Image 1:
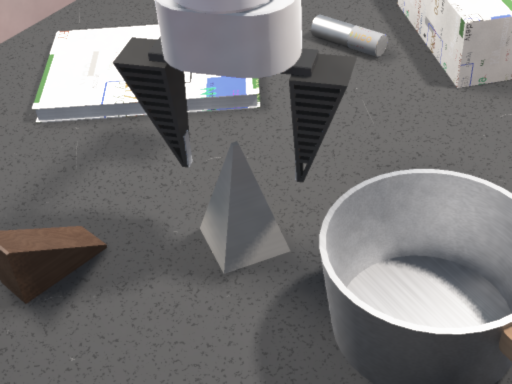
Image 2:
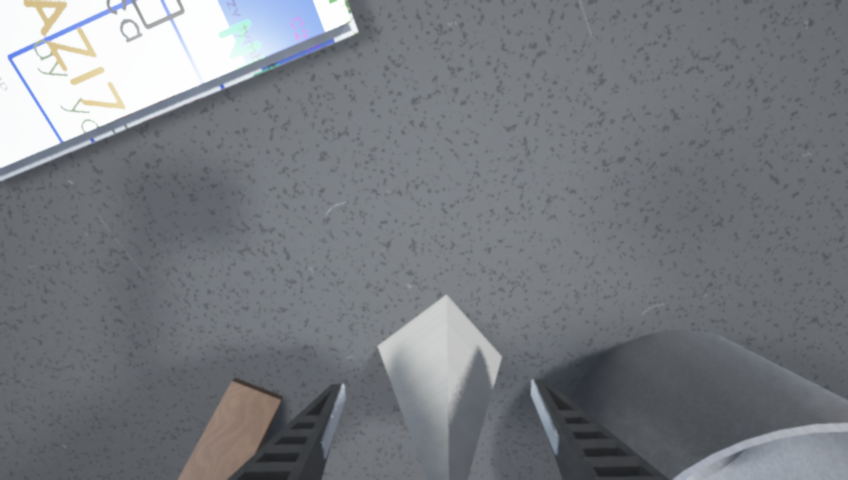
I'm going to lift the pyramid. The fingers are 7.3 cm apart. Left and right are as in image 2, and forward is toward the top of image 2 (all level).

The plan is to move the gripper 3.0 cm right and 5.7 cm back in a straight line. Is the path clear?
No
